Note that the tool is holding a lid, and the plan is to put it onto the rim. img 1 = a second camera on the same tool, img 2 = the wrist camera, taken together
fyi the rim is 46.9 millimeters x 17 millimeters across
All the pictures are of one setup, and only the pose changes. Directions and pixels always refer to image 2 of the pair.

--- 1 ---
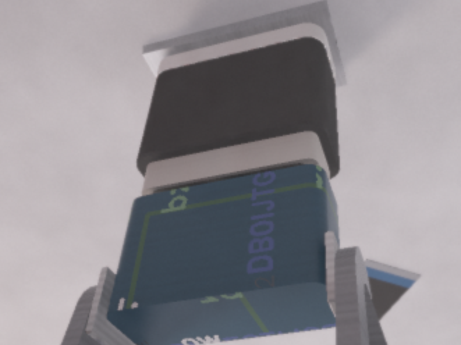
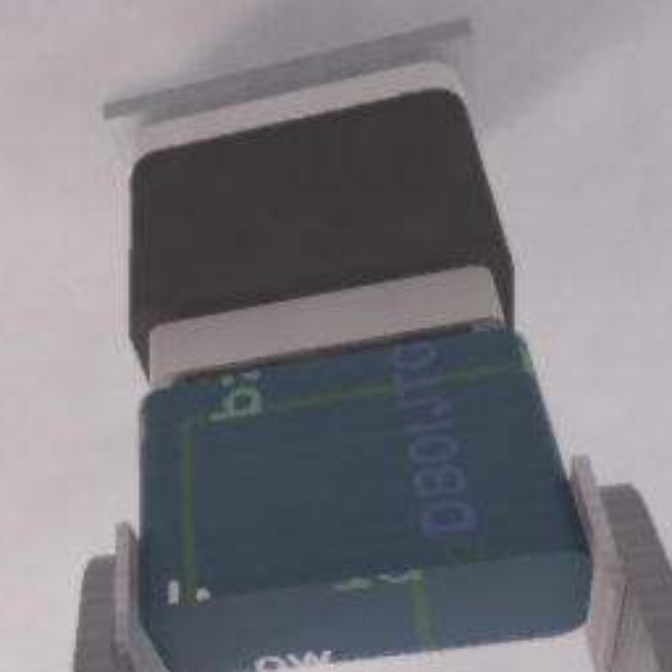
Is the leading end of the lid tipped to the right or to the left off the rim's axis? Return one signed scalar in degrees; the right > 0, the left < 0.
-0.4
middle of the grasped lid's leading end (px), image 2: (331, 406)
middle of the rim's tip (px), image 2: (327, 387)
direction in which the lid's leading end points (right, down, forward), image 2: [0.00, -0.79, 0.61]
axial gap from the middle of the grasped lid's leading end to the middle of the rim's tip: 3.4 mm

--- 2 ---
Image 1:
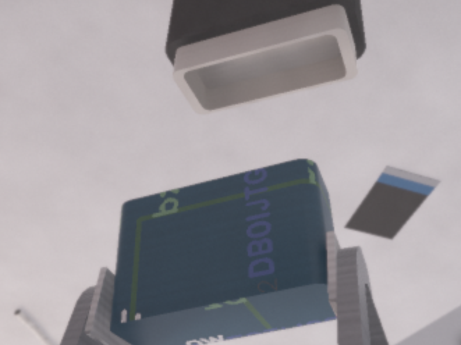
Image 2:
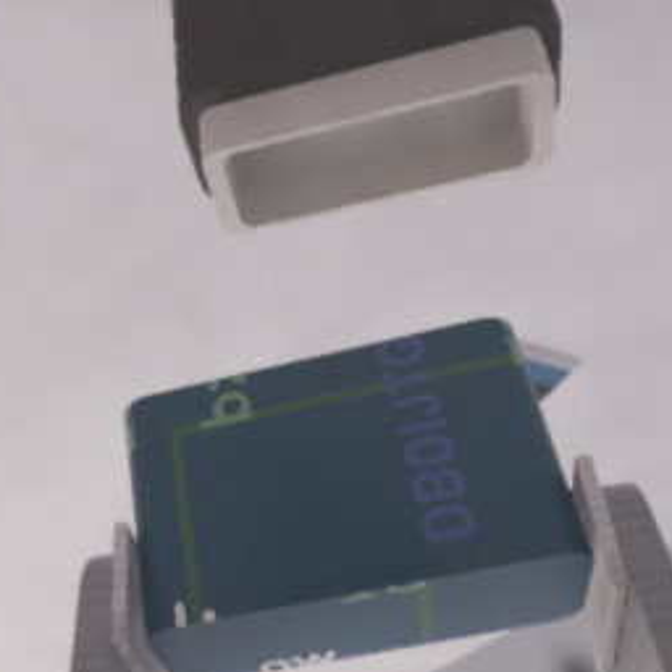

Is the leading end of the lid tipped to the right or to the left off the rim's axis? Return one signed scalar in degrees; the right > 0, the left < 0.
-3.8
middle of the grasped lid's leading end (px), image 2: (317, 399)
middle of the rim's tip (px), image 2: (377, 160)
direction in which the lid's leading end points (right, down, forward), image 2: [-0.09, -0.84, 0.53]
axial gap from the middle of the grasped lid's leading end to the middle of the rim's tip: 31.3 mm

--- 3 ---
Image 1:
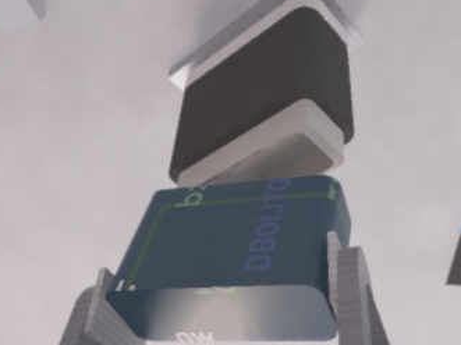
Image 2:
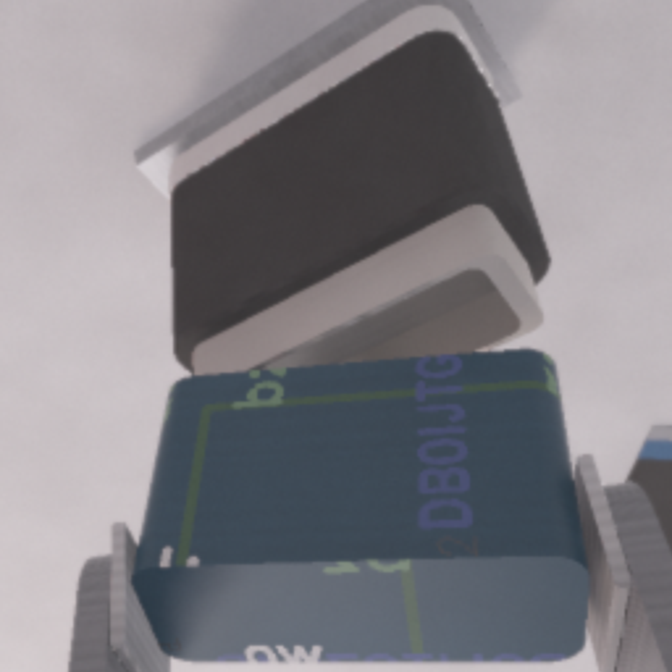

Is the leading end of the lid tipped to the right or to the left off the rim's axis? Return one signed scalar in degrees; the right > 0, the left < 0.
7.1
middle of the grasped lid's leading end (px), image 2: (357, 416)
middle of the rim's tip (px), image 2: (361, 362)
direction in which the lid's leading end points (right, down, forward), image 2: [0.16, -0.73, 0.67]
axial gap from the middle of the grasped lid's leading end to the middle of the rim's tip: 7.7 mm

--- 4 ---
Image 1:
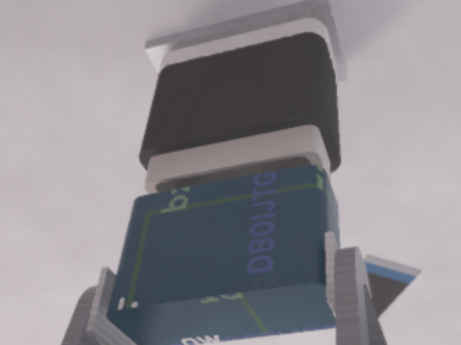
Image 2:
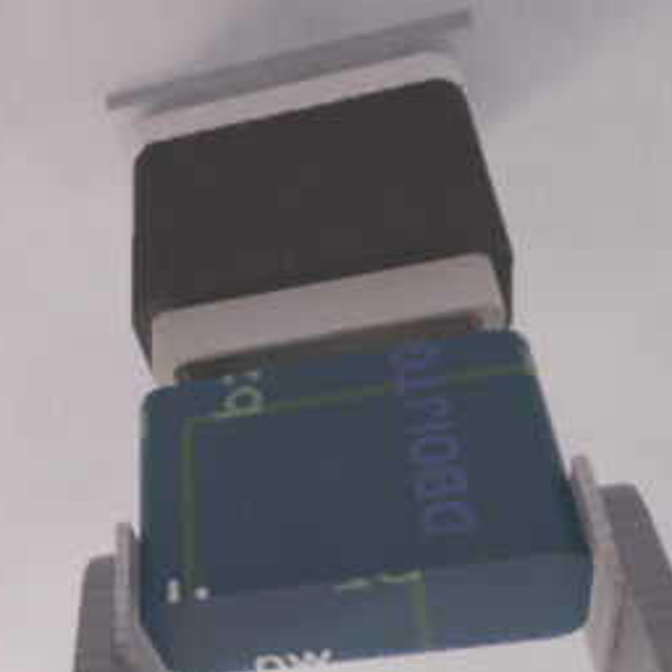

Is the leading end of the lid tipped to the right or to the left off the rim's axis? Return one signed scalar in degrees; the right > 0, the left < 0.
0.0
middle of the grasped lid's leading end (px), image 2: (332, 406)
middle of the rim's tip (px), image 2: (328, 374)
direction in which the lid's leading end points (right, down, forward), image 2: [0.01, -0.80, 0.61]
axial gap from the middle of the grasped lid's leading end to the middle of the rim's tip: 5.6 mm

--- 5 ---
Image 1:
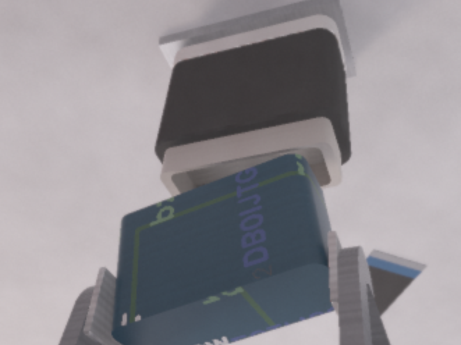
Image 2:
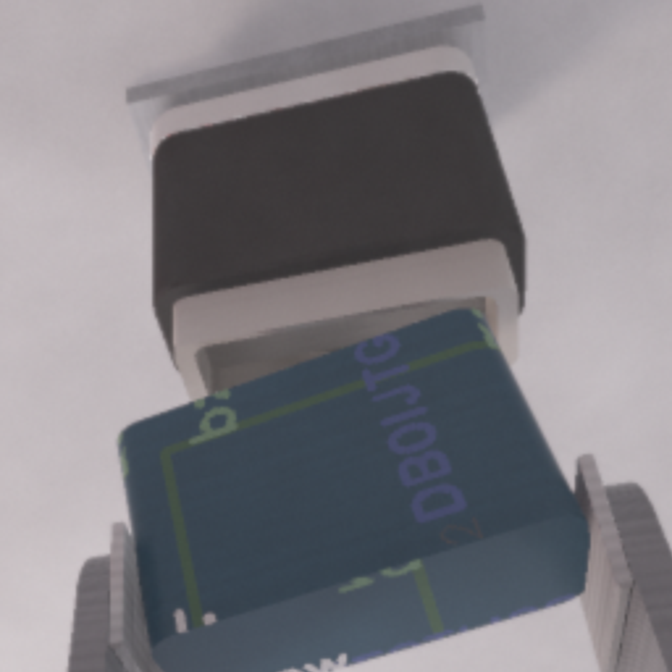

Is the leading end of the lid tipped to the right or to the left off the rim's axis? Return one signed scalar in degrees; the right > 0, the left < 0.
-8.5
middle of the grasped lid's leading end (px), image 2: (306, 411)
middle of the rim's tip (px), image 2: (345, 357)
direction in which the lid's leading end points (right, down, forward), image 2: [-0.13, -0.76, 0.63]
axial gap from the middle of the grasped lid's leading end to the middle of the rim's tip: 10.4 mm

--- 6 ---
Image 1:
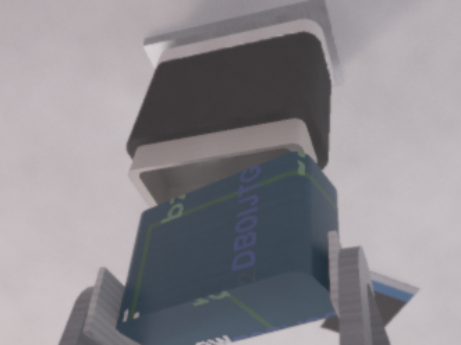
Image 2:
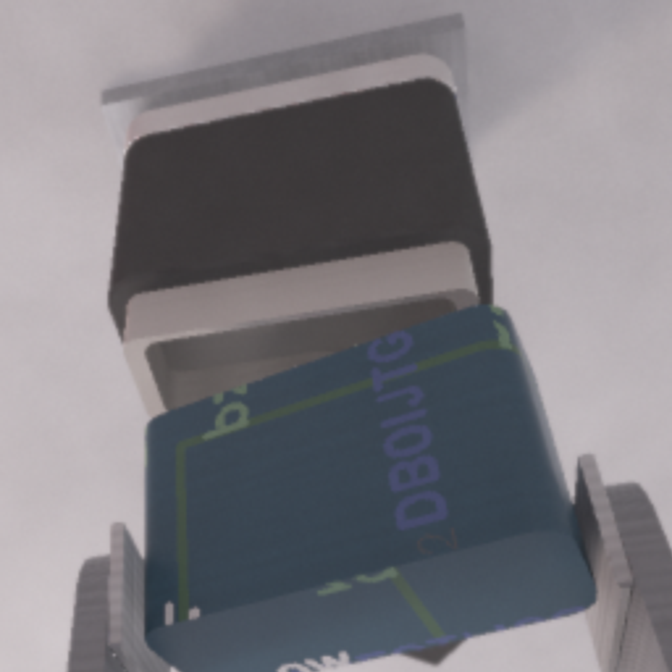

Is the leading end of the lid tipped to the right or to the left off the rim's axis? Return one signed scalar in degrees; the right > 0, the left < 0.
-2.6
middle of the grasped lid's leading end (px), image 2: (333, 406)
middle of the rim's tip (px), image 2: (301, 360)
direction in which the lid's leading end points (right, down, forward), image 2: [0.01, -0.80, 0.61]
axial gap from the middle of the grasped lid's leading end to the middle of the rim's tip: 5.6 mm
